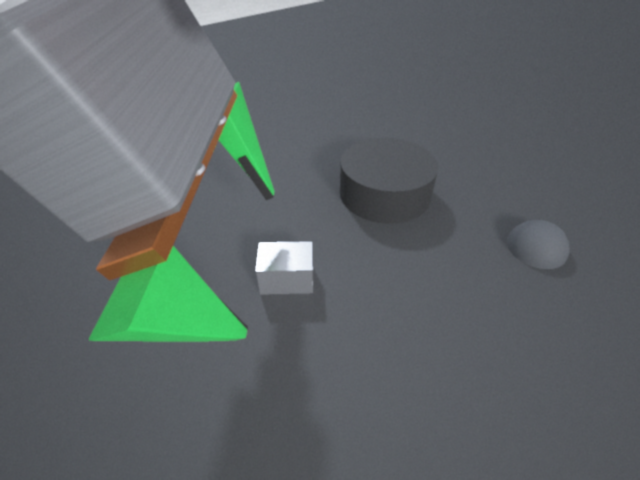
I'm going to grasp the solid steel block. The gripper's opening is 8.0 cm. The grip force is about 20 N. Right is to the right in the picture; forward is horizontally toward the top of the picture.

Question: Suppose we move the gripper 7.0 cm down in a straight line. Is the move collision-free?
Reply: No.
